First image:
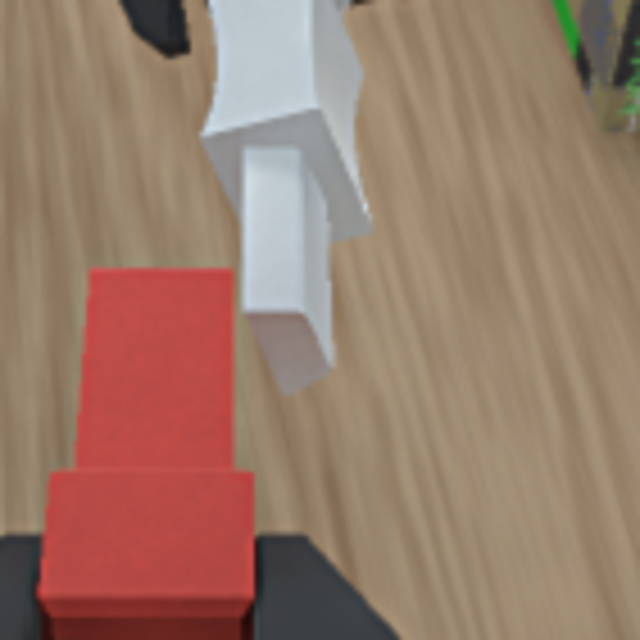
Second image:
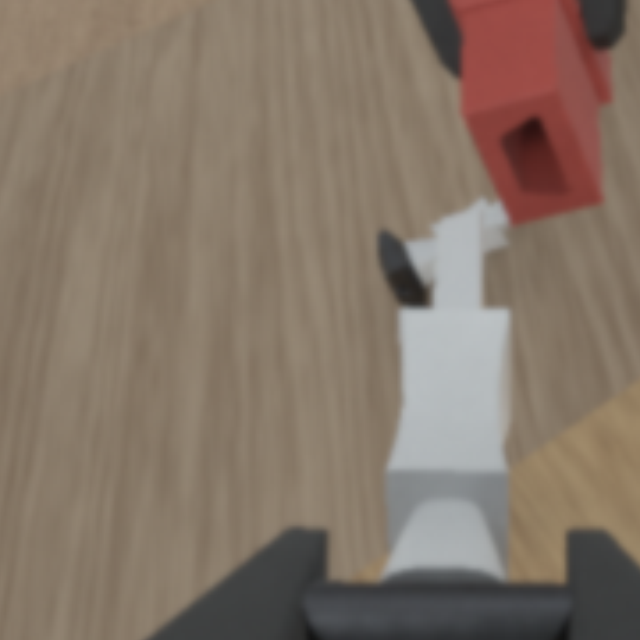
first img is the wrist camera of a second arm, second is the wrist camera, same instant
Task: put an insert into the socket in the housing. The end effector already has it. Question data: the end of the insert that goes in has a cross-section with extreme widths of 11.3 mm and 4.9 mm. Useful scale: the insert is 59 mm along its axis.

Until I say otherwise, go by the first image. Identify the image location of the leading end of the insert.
(291, 348)
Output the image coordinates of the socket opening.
(163, 342)
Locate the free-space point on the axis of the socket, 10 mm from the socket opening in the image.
(167, 244)
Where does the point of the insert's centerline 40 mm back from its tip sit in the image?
(285, 14)
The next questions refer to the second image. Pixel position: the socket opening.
(532, 160)
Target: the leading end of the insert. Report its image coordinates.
(461, 245)
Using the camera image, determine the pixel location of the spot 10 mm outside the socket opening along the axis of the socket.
(533, 222)
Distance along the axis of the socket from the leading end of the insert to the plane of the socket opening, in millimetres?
4.2 mm
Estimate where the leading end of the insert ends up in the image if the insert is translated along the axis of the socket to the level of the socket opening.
(463, 220)
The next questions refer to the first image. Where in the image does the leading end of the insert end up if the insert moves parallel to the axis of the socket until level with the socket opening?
(292, 390)
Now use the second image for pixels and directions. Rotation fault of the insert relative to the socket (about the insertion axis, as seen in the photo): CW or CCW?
CW
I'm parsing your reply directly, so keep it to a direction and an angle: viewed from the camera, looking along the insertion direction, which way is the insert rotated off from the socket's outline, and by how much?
clockwise 19.0°
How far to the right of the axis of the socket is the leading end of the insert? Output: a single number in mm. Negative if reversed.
-7.6
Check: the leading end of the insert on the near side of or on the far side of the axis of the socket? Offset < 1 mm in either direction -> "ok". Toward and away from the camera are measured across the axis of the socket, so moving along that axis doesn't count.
Far side
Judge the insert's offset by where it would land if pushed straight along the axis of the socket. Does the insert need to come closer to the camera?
Yes.
